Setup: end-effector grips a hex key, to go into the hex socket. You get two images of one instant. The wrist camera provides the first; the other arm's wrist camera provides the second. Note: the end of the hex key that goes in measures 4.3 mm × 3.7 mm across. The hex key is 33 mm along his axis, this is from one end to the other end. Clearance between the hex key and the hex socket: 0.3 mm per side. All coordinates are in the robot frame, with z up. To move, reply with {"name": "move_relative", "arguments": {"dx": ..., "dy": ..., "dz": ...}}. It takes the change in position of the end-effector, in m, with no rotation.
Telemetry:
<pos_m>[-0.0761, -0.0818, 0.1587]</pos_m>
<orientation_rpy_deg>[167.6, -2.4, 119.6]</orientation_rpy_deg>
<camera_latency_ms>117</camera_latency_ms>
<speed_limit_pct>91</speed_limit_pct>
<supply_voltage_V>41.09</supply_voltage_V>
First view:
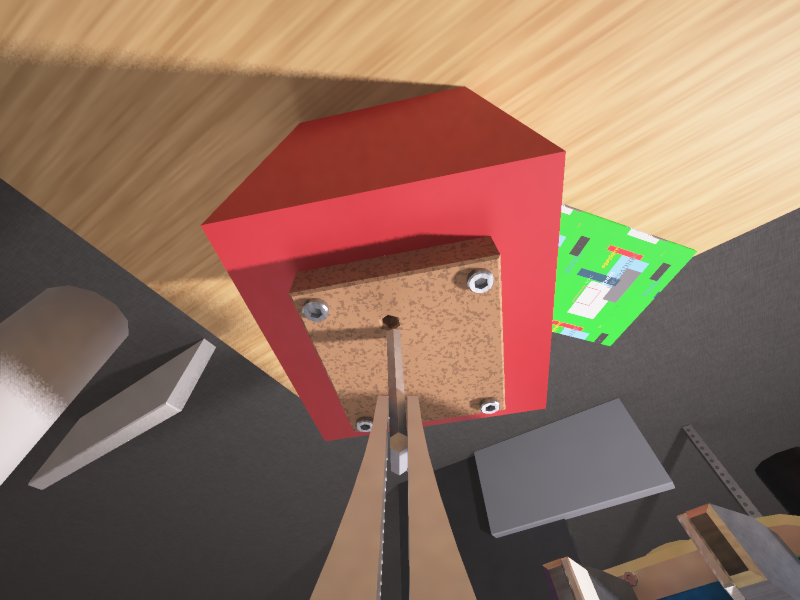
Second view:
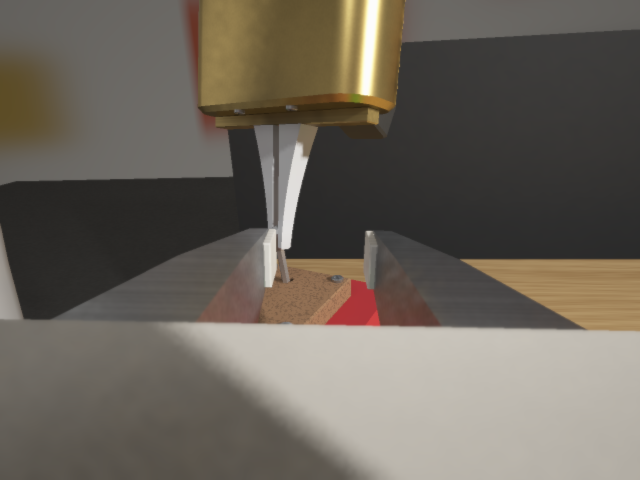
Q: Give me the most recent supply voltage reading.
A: 41.09 V
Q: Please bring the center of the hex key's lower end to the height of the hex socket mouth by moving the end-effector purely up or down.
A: {"name": "move_relative", "arguments": {"dx": 0.0000, "dy": 0.0000, "dz": -0.0004}}
